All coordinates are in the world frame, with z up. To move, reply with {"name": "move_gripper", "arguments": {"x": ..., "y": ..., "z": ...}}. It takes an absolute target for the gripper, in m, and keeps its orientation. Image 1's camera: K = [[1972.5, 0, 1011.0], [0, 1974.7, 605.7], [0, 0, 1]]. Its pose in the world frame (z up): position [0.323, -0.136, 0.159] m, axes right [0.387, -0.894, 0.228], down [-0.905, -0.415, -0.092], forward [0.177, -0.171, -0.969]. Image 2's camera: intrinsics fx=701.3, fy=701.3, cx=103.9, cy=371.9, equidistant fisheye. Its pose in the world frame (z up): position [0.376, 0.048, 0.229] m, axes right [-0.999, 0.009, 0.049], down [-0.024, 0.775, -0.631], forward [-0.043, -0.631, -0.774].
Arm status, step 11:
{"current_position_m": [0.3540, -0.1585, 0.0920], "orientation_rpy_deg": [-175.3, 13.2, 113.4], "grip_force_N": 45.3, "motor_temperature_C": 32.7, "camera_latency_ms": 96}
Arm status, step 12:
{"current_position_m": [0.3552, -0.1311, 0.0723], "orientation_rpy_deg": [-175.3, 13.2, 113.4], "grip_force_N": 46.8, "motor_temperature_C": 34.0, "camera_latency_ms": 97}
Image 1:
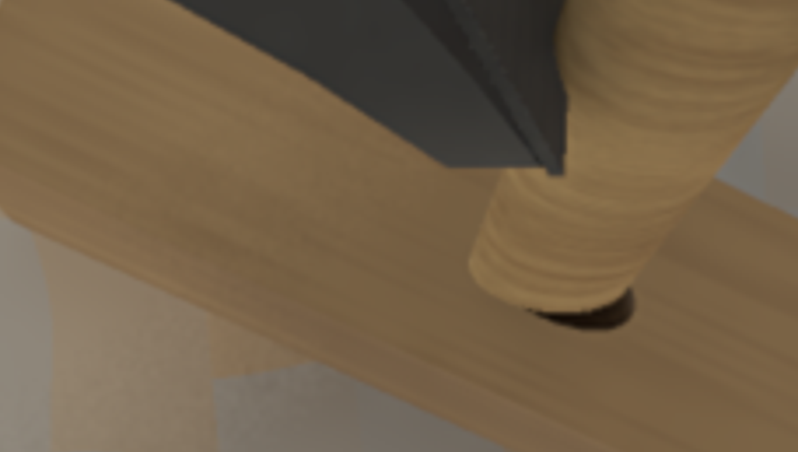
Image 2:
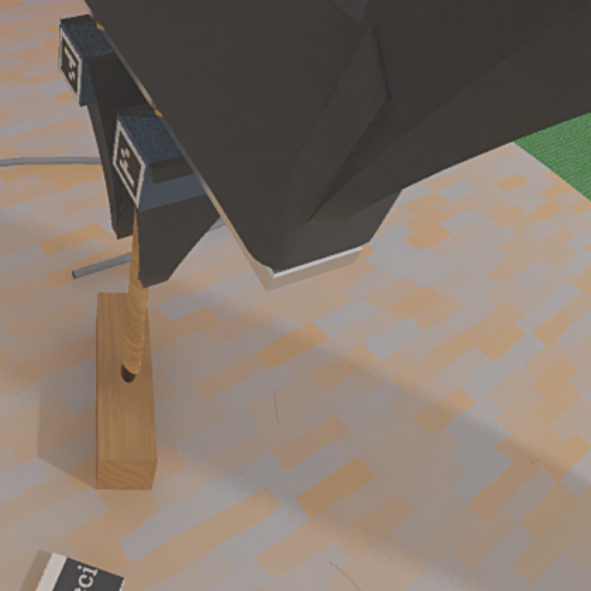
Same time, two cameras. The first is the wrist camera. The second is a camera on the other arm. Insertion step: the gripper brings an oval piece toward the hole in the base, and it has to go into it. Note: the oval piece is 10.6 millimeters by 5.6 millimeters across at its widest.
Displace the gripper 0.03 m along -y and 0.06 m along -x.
{"name": "move_gripper", "arguments": {"x": 0.2952, "y": -0.1611, "z": 0.0723}}

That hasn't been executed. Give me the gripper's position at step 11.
[0.3540, -0.1585, 0.0920]
